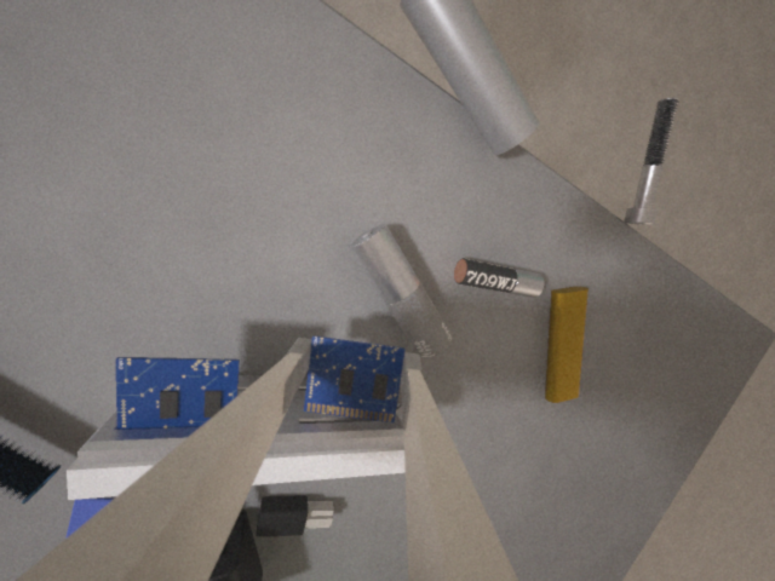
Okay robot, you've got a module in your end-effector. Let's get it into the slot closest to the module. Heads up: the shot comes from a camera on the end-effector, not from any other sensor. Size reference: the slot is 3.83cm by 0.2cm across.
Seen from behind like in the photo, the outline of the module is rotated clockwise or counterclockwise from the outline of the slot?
clockwise
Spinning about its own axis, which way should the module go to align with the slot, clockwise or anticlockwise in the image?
It should go anticlockwise.
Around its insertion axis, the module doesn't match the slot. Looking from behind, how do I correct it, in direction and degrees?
Counter-clockwise by 16°
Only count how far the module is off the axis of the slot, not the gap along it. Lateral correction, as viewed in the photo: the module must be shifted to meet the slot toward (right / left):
Left
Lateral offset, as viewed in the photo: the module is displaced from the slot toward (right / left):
Right
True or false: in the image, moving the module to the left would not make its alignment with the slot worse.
True
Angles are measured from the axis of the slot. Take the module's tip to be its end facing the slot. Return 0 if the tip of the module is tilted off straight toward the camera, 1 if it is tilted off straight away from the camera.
0
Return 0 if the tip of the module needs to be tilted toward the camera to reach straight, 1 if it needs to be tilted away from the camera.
1
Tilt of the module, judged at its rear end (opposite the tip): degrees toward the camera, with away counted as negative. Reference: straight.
-5°
